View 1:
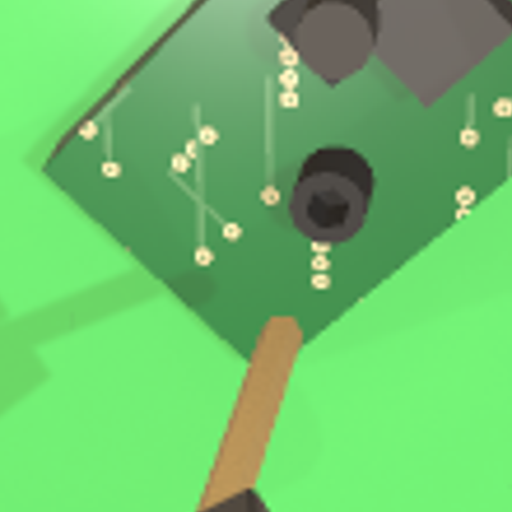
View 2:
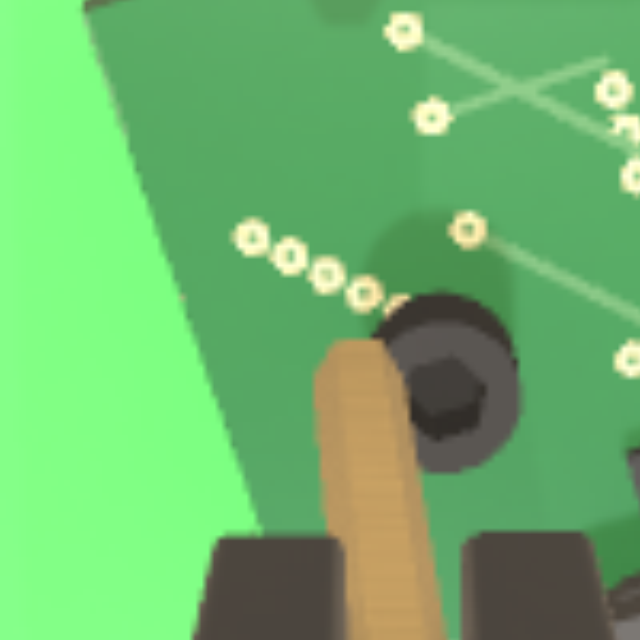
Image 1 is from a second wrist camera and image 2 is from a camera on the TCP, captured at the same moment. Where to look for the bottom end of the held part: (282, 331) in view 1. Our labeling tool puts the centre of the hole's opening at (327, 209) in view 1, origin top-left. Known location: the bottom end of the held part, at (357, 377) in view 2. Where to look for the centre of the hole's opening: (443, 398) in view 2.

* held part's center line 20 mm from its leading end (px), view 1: (235, 470)
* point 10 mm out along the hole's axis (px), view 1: (308, 269)
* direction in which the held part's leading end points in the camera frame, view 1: [0.20, -0.61, 0.76]
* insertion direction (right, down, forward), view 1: [0.20, -0.64, 0.74]
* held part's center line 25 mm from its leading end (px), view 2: (386, 599)
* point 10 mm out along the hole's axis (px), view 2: (450, 469)
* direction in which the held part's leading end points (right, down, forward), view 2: [-0.04, -0.39, 0.92]
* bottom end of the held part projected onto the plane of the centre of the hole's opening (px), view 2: (356, 303)
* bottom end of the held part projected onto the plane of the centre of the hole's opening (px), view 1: (304, 262)
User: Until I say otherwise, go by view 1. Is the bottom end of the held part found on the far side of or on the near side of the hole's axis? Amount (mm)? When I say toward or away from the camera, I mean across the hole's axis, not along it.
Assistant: far side, 5.2 mm
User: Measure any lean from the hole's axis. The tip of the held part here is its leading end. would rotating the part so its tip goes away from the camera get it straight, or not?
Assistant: no
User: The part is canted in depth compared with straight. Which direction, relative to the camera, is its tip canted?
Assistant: Away from the camera
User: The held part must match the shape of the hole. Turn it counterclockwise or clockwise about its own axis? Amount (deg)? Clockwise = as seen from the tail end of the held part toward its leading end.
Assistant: counterclockwise, 17 degrees
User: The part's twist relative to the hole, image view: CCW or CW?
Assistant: CW
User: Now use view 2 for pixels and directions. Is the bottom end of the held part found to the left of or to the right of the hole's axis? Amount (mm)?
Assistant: left, 3.5 mm
